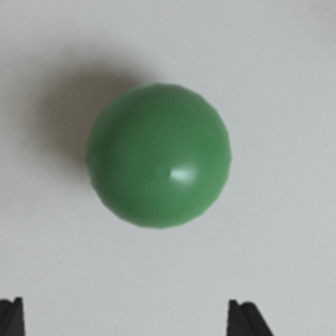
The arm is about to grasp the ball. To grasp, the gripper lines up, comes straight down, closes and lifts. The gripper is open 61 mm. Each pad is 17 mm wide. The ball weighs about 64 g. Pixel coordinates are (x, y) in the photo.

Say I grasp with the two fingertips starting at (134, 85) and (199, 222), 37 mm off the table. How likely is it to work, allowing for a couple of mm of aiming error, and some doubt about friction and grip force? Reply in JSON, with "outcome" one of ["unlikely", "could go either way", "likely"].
{"outcome": "likely"}
